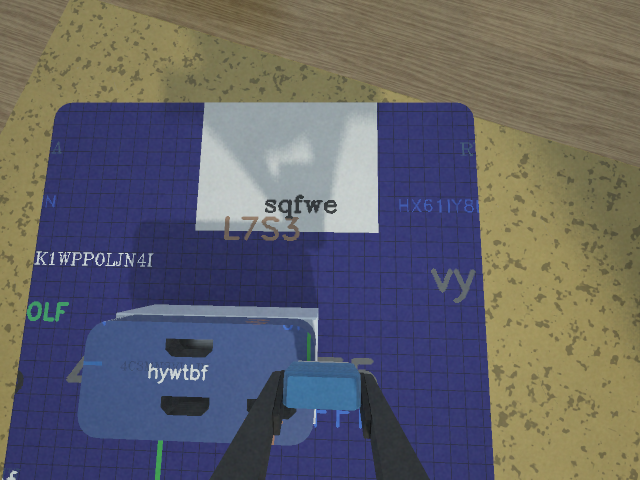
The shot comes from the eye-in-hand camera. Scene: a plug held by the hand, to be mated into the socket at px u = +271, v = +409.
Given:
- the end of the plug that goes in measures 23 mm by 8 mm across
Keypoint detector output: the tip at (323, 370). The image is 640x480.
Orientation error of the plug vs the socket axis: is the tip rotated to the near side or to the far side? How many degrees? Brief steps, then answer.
If it were straight, the plug would be seen about 19° from end-on
It's seen about 9° from end-on
Its back end leans 19 - 9 = 10° to the near side, so its tip points to the far side
=> Far side, 10 degrees
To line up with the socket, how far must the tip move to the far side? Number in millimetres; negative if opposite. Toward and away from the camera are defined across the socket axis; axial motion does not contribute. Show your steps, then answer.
Tip at (323, 370), socket at (271, 409)
Gap along the axis ≈ 4.2 mm
Pushed straight in, it lands at (323, 367)
Its miss has a component of 52.8 px to the near side
Scale that way ≈ 2.25 px/mm
Offset = 52.8 / 2.25 = 23.5 mm
=> 23.5
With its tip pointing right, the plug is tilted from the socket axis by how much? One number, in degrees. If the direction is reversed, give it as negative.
3
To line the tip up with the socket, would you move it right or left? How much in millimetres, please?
Left, 19.6 mm
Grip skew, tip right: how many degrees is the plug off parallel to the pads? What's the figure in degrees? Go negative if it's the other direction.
1
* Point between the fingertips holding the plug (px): (322, 379)
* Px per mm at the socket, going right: 2.1
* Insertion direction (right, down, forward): [0.03, 0.13, 0.99]
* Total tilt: 10 degrees
